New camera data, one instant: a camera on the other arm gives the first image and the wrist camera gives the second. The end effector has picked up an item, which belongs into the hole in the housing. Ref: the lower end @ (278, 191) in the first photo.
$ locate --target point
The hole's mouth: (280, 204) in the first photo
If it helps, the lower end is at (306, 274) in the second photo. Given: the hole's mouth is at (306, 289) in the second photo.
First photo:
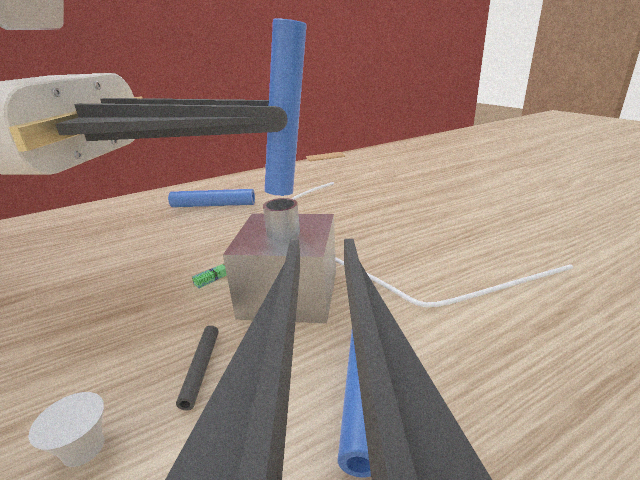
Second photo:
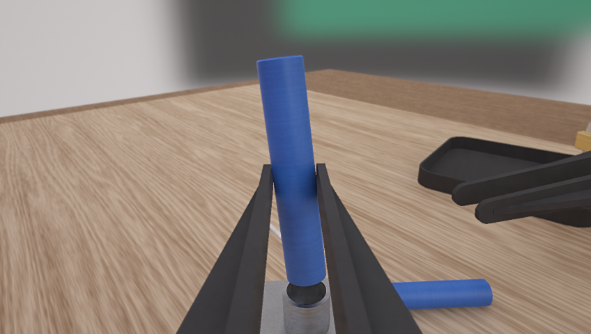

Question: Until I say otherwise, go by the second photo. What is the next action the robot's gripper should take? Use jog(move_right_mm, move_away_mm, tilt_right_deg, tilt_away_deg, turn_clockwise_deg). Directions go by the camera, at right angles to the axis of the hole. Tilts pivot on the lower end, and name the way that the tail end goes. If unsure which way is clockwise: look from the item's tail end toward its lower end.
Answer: jog(-0.1, 0.0, 6, -8, 0)
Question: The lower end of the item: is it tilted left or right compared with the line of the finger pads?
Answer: Right
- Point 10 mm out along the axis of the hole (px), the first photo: (278, 189)
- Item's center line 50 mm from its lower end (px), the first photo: (284, 104)
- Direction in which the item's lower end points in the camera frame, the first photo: [-0.11, 0.91, 0.40]
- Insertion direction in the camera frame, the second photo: [0.02, 0.92, 0.39]
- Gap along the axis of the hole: 0.9 cm
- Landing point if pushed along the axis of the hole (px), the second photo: (306, 289)
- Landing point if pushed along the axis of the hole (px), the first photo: (280, 204)
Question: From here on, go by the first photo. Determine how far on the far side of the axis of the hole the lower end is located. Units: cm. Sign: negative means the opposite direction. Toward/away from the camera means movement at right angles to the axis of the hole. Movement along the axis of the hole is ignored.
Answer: 0.0
